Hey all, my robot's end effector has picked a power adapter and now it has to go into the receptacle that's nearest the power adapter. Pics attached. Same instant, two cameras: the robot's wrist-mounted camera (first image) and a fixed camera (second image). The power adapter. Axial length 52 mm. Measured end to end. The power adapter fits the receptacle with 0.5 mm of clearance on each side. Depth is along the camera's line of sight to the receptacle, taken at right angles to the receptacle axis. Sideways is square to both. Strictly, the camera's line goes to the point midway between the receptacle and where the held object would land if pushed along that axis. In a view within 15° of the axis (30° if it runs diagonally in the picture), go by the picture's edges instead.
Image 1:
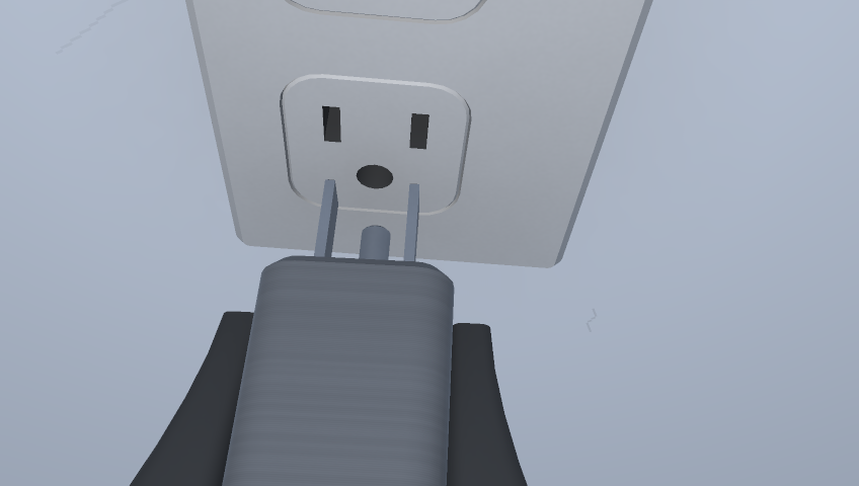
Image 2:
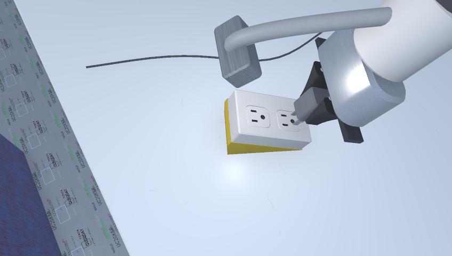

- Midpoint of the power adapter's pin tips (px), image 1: (374, 211)
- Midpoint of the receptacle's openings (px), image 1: (375, 151)
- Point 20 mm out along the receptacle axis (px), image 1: (362, 261)
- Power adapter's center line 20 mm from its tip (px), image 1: (363, 324)
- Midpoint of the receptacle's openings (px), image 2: (288, 120)
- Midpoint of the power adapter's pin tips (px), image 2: (297, 120)
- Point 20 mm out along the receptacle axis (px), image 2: (297, 112)
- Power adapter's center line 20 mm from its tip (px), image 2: (307, 112)
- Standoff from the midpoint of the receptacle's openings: 3 mm
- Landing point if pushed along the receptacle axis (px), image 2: (295, 121)
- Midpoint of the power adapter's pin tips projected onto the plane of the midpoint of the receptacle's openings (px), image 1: (376, 196)

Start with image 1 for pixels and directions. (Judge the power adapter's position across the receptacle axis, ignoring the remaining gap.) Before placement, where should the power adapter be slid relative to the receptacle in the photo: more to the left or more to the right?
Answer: It should be slid more to the left.

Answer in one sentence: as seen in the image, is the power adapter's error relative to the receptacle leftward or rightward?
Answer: Its error is rightward.

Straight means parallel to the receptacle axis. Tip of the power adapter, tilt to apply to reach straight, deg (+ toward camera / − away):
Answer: -3°

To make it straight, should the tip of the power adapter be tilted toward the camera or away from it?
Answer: The tip should be tilted 3° away from the camera.

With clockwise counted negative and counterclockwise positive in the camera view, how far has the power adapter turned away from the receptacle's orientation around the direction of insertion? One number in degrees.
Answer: +3°

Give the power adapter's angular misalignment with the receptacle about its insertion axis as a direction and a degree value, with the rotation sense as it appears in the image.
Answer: anticlockwise 3 deg

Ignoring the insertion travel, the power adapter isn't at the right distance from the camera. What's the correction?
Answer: Bring it closer to the camera.

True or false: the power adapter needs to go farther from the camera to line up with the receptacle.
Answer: False
